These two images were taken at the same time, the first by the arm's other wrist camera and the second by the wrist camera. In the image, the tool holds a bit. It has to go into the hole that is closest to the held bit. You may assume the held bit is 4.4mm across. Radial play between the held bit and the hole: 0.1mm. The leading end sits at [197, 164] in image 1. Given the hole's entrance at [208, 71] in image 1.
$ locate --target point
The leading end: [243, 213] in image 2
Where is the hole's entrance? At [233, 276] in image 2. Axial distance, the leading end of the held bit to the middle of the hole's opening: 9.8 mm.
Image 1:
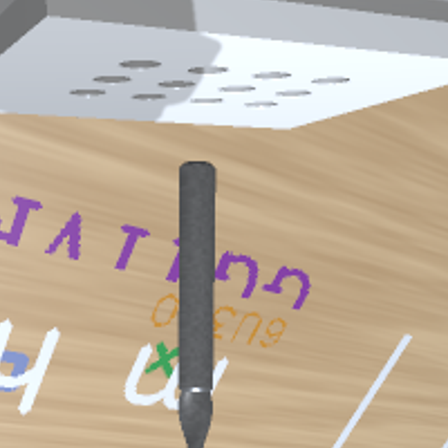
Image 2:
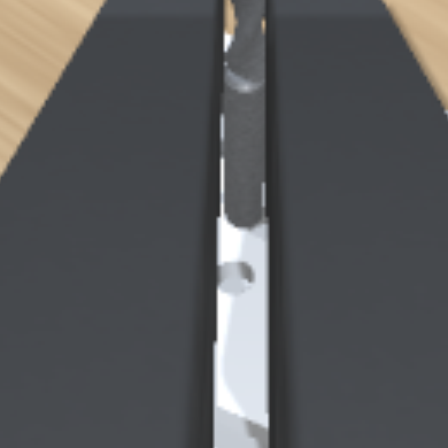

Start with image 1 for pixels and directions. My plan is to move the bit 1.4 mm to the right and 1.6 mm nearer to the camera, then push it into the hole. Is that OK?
No. Swing the bit's back end 7° further from the camera, pivoting on its leading end. Then make that move, and push it straight in.
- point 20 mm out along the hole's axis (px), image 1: [211, 252]
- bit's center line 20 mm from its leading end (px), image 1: [196, 334]
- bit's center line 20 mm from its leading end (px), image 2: [244, 111]
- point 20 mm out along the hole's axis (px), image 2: [227, 167]
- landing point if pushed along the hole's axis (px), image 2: [246, 264]
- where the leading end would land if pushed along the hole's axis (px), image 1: [195, 74]
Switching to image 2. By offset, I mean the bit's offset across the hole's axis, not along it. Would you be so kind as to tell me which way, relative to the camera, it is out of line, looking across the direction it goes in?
Away from the camera
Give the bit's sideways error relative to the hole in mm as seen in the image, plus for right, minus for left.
+1.5 mm
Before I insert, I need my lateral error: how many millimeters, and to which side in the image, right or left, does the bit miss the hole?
1.5 mm, right
